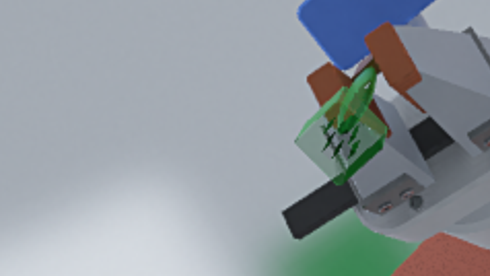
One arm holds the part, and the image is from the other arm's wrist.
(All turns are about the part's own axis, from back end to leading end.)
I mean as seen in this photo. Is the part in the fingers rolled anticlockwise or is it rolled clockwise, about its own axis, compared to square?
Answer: Anticlockwise

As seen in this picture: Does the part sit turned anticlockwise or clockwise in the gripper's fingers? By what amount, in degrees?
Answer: Anticlockwise, 10 degrees

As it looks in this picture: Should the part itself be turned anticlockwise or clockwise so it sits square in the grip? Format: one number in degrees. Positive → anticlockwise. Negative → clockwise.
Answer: -10

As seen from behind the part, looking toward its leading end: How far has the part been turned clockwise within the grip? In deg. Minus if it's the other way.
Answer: +10
